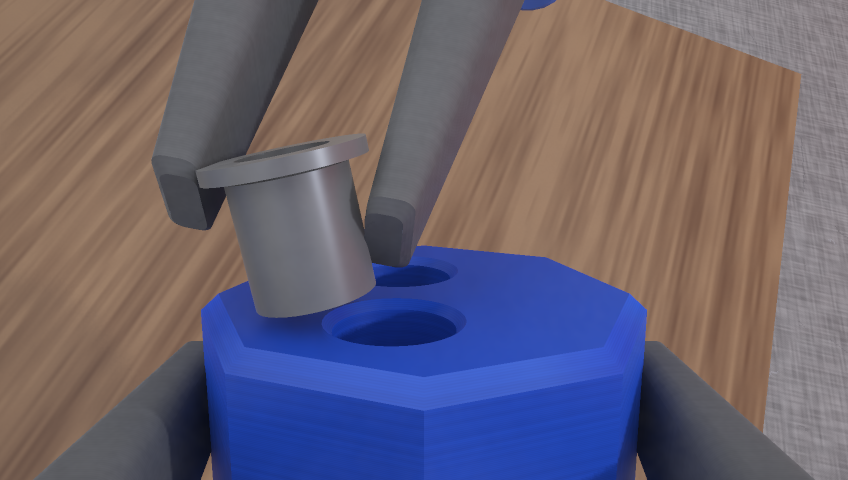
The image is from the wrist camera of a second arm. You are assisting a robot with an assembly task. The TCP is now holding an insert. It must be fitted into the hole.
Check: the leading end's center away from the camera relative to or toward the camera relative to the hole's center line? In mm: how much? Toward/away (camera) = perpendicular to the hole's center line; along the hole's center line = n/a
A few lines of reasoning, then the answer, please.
Leading end at (316, 295), hole at (394, 320)
Gap along the axis ≈ 3.1 mm
Pushed straight in, it lands at (317, 318)
Its miss has a component of 3.8 px away from the camera
Scale that way ≈ 2.58 px/mm
Offset = 3.8 / 2.58 = 1.5 mm
Answer: Away, 1.5 mm
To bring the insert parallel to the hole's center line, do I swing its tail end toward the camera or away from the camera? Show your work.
Leading end at (316, 295)
10 mm back along its center line: (298, 219)
If it were straight, that would be at (313, 218)
The difference has a component of 0.5 px away from the camera
At about 1.66 px/mm, that's 0.5 / 1.66 = 0.3 mm
Its tail end leans asin(0.3 / 10) = 2° that way, so its leading end points toward the camera
Answer: Toward
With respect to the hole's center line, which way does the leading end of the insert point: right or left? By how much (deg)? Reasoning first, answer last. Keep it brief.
Leading end at (316, 295)
10 mm back along its center line: (298, 219)
If it were straight, that would be at (313, 218)
The difference has a component of 15.7 px left
At about 8.13 px/mm, that's 15.7 / 8.13 = 1.9 mm
Its tail end leans asin(1.9 / 10) = 11° that way, so its leading end points right
Answer: Right, 11 degrees
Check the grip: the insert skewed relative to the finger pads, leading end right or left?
Right
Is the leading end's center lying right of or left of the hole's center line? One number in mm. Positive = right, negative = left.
-9.8
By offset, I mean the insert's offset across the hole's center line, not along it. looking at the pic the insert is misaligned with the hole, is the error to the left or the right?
to the left
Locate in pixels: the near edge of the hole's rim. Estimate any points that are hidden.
(398, 342)
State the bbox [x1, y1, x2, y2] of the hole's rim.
[331, 301, 456, 342]
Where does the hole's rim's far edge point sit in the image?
(390, 300)
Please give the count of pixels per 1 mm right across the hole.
7.8
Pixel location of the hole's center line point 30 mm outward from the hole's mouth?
(392, 79)
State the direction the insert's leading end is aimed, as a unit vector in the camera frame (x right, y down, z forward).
[0.20, 0.96, 0.21]
